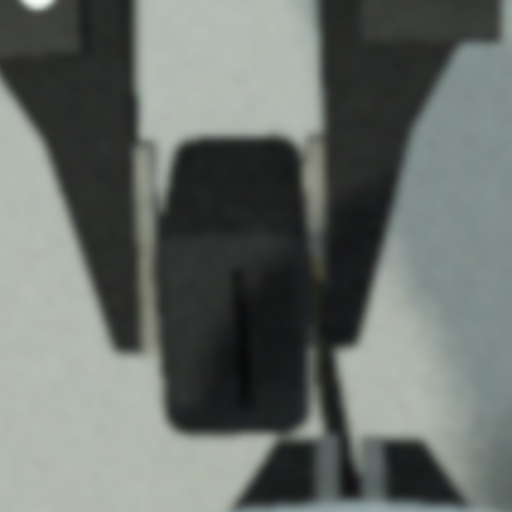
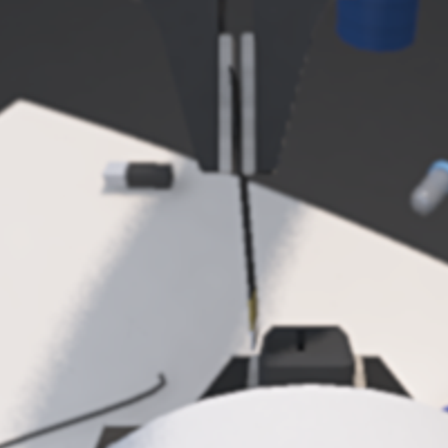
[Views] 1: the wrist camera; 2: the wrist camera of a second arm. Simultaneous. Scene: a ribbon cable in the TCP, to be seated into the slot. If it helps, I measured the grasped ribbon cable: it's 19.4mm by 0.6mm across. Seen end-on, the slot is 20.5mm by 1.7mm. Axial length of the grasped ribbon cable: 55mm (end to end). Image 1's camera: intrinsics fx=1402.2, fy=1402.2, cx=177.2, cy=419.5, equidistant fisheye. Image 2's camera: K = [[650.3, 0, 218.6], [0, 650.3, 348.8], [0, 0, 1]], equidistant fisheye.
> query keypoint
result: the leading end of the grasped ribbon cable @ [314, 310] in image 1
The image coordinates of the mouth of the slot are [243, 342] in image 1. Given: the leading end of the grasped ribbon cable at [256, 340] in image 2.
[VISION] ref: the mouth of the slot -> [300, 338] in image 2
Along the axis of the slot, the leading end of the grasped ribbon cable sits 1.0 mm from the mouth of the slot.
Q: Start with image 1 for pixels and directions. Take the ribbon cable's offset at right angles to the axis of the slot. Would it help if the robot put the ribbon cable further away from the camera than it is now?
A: Yes
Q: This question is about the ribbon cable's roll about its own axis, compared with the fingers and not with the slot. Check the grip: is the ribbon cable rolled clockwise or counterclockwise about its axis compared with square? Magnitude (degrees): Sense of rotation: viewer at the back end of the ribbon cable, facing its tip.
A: 0°
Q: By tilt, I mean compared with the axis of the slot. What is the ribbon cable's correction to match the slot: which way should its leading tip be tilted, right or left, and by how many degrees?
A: Right, 3 degrees
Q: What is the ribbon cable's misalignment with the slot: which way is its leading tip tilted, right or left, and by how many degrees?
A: Left, 3 degrees
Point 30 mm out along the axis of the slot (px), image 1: [238, 469]
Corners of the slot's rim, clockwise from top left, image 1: [233, 269], [246, 269], [252, 410], [240, 411]
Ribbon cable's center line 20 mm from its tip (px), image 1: [329, 393]
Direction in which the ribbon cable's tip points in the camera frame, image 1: [0.00, -0.54, 0.84]
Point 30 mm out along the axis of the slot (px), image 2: [298, 198]
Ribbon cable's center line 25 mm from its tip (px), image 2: [246, 219]
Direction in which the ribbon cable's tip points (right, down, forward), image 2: [0.09, 0.97, 0.23]
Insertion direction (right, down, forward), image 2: [0.03, 0.96, 0.27]
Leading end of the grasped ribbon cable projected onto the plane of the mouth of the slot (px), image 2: [256, 344]
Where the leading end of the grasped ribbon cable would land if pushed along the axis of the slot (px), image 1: [314, 306]
